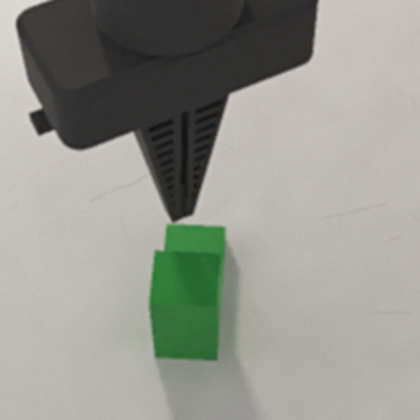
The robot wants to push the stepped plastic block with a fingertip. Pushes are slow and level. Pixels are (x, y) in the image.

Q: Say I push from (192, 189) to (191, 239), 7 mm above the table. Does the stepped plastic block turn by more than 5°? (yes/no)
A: no
